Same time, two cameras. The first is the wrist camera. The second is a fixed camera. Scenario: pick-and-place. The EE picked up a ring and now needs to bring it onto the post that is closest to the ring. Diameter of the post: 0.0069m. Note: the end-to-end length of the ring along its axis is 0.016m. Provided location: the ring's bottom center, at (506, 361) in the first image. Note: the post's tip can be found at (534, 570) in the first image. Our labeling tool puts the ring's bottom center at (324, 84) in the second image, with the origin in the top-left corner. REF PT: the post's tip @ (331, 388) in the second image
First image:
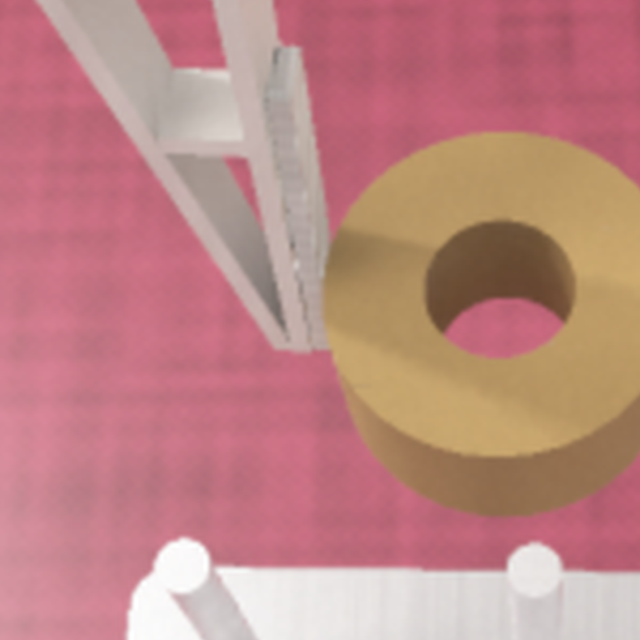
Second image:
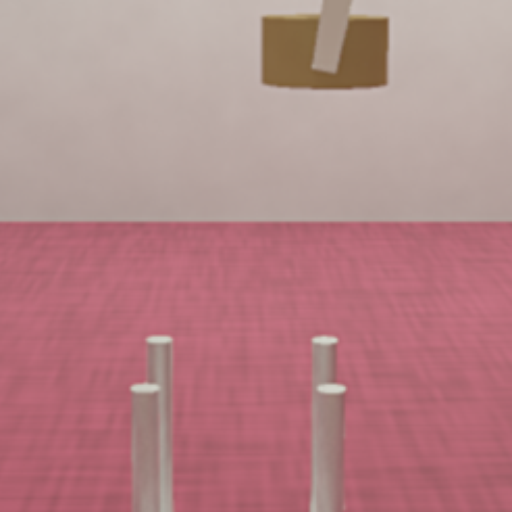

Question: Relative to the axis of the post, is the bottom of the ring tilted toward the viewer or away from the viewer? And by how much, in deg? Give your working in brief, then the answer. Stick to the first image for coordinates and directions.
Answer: Bottom at (506, 361)
10 mm back along its center line: (502, 315)
If it were straight, that would be at (502, 315)
The difference has a component of 0.1 px away from the viewer
At about 10.7 px/mm, that's 0.1 / 10.7 = 0.0 mm
Its tail end leans asin(0.0 / 10) = 0° that way
So: 0 degrees
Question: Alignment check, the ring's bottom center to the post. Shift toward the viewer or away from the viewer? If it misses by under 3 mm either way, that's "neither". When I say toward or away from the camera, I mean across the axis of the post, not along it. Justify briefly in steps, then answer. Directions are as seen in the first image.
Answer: The first image: bottom at (506, 361), post at (534, 570)
The second image: bottom at (324, 84), post at (331, 388)
Let g be the gap along the axis, d the offset away from the first image's camera, and s the offset to the right in the first image
s ≈ -1.1 mm
In the first image it looks 18.8 mm out along the axis: 0.29 g + 0.96 d + 0.01 s = 18.8
In the second image it looks 70.1 mm out along the axis: 0.96 g + 0.04 d - 0.29 s = 70.1
Solving: g = 72.8 mm, d = -2.4 mm
So: neither
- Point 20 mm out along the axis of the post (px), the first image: (530, 520)
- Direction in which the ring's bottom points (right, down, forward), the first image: [0.06, 0.40, 0.91]
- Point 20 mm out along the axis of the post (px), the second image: (332, 307)
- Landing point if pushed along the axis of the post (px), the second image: (321, 387)
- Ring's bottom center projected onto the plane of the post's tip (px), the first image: (527, 589)
